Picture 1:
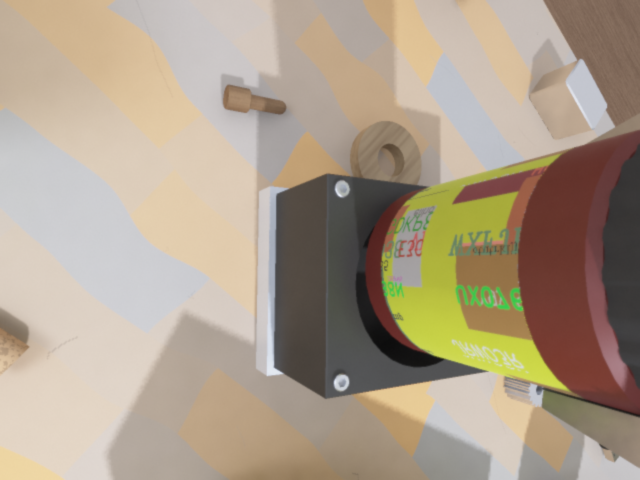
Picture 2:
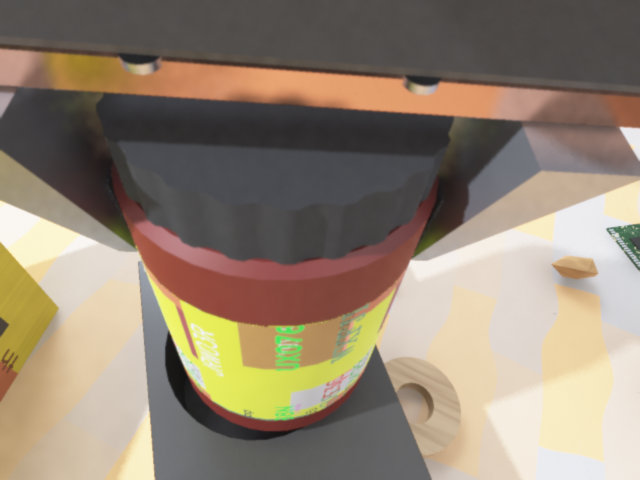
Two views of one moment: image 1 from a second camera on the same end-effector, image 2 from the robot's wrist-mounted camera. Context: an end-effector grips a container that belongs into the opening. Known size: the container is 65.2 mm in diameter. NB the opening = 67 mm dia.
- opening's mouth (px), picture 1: [424, 283]
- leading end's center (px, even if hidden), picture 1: [432, 269]
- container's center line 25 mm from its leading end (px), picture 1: [479, 269]
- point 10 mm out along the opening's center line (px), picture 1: [442, 284]
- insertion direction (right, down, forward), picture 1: [-0.47, 0.05, 0.88]
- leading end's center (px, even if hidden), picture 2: [278, 336]
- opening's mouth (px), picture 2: [261, 339]
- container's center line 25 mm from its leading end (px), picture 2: [278, 299]
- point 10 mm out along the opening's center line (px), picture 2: [260, 328]
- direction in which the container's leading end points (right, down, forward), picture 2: [-0.09, 0.65, 0.76]
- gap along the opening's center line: 2.9 mm
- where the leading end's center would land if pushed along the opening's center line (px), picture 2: [277, 339]
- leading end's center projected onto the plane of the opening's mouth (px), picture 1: [427, 269]
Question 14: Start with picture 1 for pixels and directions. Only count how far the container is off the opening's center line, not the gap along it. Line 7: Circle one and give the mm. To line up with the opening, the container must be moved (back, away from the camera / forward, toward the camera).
Forward, toward the camera, 1.4 mm
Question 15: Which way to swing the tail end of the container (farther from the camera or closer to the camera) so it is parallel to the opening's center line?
farther
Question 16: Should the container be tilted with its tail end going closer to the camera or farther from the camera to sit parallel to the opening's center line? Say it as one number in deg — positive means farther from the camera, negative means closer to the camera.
4
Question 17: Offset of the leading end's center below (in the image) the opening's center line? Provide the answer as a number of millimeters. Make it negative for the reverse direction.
-5.9
